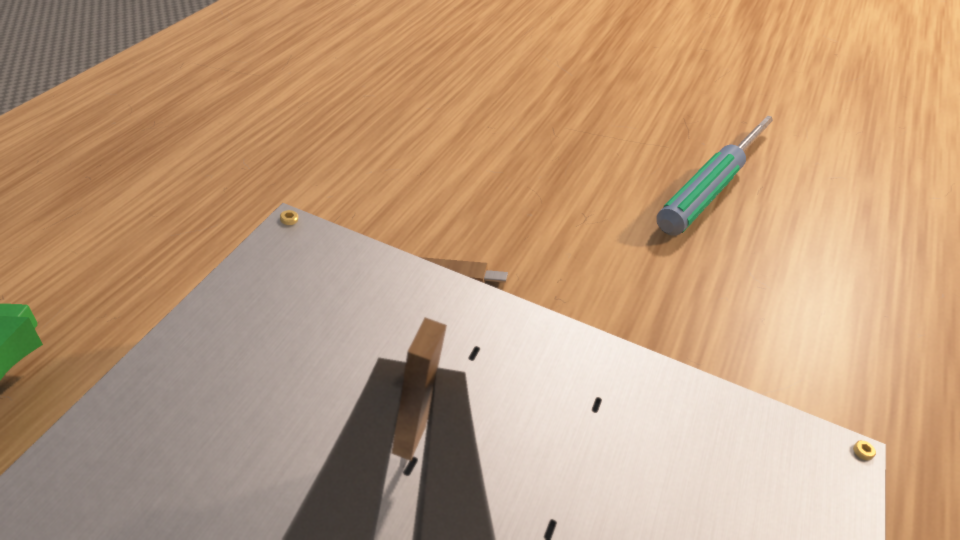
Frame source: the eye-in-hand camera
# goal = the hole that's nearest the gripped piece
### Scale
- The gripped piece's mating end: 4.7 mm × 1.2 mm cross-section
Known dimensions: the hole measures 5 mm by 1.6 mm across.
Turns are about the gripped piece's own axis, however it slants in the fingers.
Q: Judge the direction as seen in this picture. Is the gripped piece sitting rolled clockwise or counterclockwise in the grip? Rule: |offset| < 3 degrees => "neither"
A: Clockwise
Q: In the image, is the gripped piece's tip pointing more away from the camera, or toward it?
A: Away
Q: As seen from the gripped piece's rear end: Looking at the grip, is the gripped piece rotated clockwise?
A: Yes
